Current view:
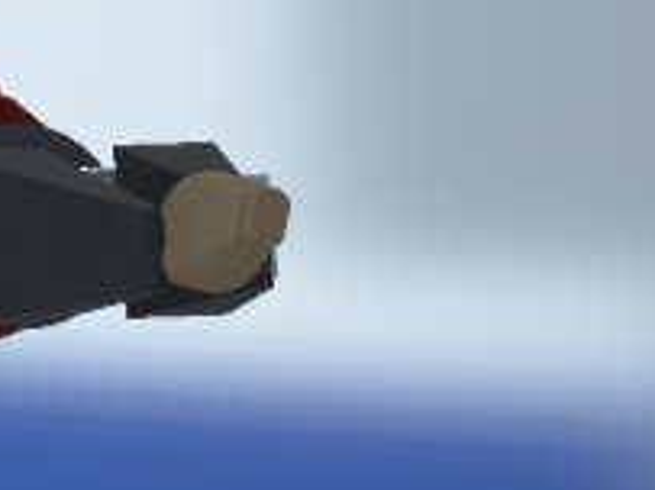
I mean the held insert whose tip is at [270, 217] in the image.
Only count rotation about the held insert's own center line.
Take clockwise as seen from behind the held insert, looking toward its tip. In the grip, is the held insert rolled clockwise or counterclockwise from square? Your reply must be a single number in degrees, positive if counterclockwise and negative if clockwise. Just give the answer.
20
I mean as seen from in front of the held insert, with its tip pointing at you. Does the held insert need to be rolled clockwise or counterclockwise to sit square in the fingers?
Counterclockwise
